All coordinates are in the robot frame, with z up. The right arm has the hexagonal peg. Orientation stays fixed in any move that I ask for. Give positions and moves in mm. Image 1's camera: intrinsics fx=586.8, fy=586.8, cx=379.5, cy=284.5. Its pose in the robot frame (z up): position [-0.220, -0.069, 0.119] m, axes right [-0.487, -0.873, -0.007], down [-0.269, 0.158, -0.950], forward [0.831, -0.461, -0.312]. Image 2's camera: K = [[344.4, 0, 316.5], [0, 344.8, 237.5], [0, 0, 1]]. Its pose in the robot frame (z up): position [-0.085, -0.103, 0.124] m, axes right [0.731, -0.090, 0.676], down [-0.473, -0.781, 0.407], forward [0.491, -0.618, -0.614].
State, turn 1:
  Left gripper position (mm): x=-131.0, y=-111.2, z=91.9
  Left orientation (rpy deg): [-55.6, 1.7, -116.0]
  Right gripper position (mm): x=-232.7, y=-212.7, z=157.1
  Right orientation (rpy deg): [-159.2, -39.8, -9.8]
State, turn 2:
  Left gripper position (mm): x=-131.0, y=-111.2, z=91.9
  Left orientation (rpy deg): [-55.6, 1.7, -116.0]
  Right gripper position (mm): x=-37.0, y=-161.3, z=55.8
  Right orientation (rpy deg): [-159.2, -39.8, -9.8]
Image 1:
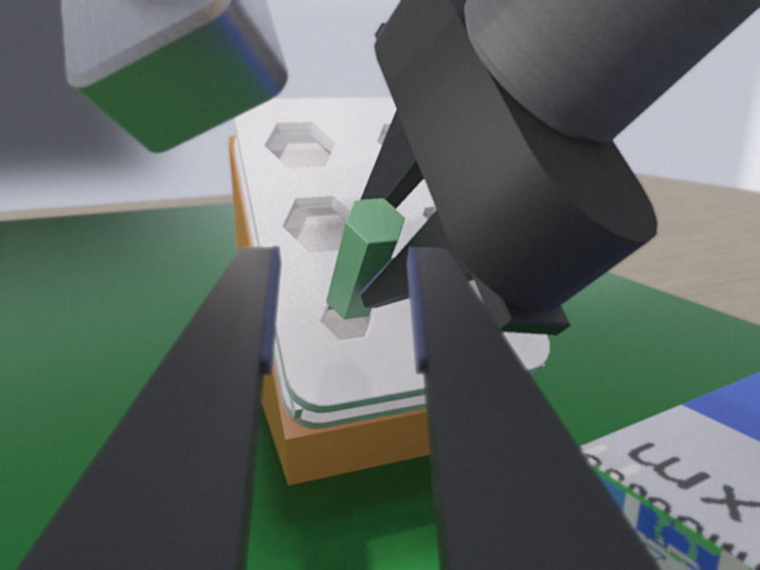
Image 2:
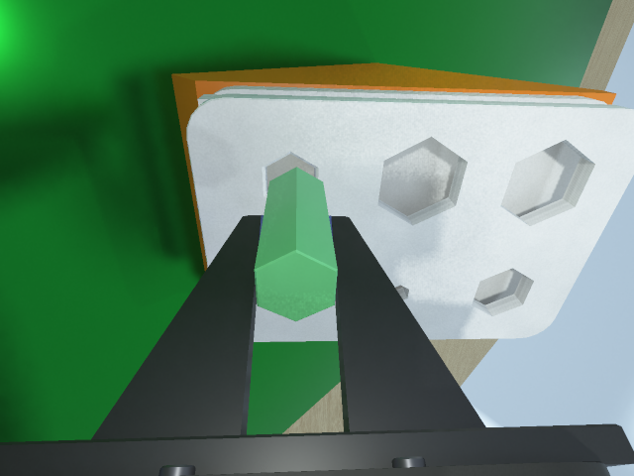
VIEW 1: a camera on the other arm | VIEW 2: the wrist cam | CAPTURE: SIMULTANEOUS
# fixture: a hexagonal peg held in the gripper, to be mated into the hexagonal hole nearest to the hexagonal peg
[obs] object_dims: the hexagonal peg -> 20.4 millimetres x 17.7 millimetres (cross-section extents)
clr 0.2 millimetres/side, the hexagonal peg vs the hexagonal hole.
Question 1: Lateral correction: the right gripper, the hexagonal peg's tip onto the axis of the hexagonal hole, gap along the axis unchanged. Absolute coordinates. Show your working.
Now at x=-37.0, y=-161.3, z=55.8
Move by x=-1.7, y=0.3, z=-1.4
x: -37.0 - 1.7 = -38.7
y: -161.3 + 0.3 = -161.0
z: 55.8 - 1.4 = 54.4
Answer: x=-38.7, y=-161.0, z=54.4
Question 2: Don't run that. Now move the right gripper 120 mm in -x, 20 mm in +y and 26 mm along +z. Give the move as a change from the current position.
x=-120.0, y=20.0, z=26.0
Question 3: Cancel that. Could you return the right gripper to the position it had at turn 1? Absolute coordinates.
x=-232.7, y=-212.7, z=157.1
